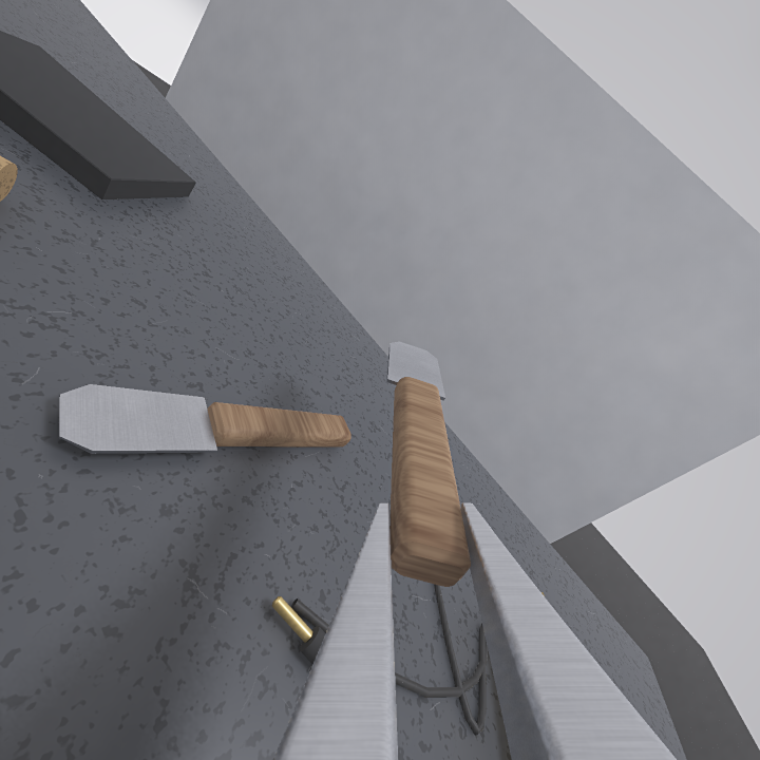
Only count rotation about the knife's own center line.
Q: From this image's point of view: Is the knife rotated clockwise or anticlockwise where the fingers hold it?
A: clockwise
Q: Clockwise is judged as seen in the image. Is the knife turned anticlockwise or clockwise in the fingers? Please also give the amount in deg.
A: 19° clockwise
